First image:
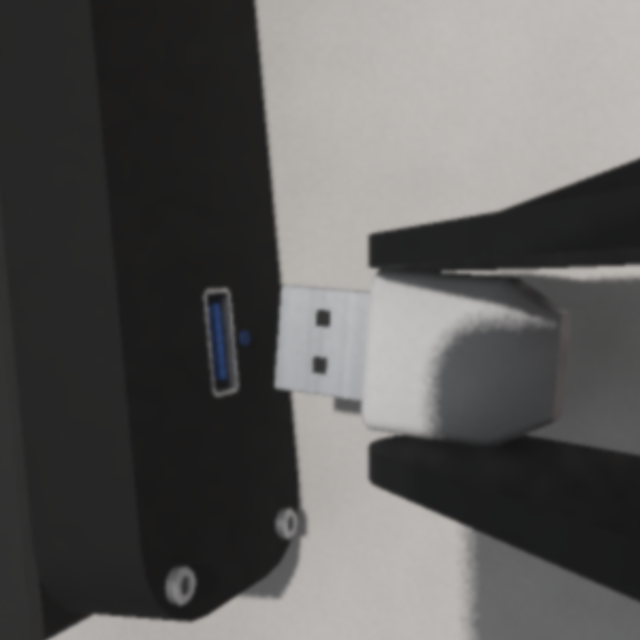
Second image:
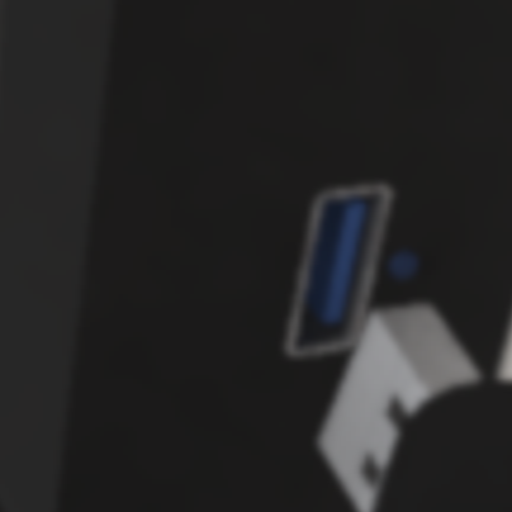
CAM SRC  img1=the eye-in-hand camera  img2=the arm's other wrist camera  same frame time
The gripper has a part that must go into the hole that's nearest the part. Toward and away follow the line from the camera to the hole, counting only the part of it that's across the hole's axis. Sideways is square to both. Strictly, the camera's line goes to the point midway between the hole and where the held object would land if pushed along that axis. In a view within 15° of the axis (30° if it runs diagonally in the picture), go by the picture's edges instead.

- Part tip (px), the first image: (286, 335)
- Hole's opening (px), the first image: (221, 341)
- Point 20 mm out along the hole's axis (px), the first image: (366, 331)
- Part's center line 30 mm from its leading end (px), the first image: (542, 364)
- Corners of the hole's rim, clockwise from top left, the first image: (205, 293), (227, 291), (236, 388), (215, 393)
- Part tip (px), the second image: (372, 373)
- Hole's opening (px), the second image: (337, 272)
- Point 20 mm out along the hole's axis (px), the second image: (491, 446)
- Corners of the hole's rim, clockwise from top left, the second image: (322, 197), (385, 190), (352, 341), (291, 351)
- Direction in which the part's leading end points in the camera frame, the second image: [-0.49, -0.73, 0.48]
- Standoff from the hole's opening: 12 mm
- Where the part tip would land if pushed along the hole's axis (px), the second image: (288, 275)
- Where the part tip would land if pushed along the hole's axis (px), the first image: (203, 341)

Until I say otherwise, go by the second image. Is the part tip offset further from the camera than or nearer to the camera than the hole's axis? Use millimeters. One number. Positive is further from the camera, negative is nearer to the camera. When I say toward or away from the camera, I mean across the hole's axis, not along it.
-3

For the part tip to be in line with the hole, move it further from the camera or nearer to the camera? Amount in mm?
Further, 3 mm

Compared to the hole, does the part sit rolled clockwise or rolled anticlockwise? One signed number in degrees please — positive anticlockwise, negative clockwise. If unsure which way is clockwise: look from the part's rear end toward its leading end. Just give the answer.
-2

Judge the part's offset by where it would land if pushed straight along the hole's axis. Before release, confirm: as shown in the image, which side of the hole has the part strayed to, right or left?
Left

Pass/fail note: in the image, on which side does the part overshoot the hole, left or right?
Left

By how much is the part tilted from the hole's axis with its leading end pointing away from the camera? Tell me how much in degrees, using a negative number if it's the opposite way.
-7

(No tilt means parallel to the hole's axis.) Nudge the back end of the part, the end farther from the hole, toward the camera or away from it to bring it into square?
Toward the camera

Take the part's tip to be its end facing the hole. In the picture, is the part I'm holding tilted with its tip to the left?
No
